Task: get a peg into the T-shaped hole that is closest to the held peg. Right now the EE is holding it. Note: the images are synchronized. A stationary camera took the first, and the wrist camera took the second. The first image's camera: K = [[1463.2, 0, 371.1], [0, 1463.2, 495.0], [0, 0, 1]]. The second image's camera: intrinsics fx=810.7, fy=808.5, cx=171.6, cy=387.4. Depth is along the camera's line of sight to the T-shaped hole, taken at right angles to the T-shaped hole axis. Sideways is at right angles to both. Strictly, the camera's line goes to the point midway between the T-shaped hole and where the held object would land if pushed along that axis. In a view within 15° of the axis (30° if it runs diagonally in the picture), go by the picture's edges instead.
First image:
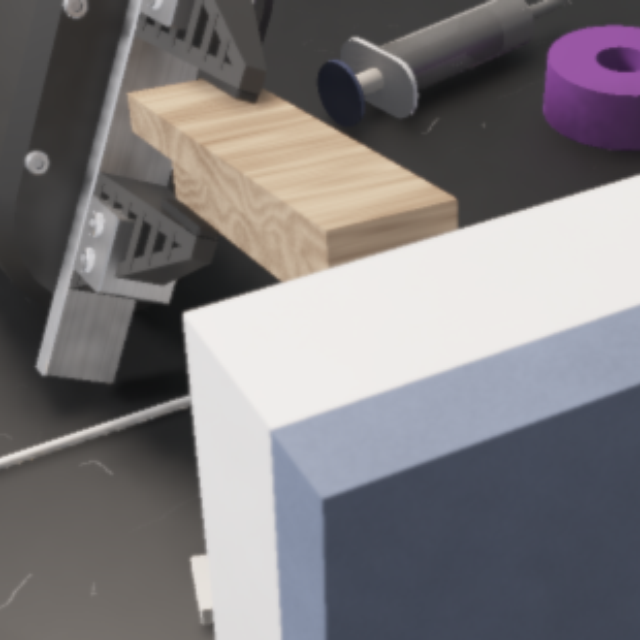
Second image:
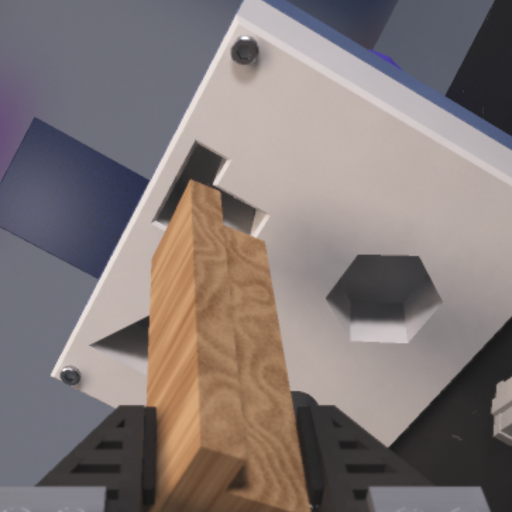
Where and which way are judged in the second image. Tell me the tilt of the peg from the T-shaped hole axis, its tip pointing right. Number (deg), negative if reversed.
-11
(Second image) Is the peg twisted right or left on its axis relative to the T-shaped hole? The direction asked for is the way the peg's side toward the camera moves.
left
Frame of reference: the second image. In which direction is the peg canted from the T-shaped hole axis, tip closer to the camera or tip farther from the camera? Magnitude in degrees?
2 degrees closer
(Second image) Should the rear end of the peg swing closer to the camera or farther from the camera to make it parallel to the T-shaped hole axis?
closer
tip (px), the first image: (395, 283)
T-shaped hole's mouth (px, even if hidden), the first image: (448, 328)
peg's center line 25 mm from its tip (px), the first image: (325, 235)
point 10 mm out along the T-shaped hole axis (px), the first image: (415, 295)
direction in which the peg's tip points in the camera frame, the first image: [0.47, 0.45, -0.76]
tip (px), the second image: (214, 237)
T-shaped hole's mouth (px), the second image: (216, 207)
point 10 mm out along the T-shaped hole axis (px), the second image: (211, 223)
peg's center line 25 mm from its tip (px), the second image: (218, 294)
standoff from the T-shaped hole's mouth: 16.6 mm
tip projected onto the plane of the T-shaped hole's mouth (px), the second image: (222, 210)
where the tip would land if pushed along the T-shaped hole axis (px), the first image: (447, 338)
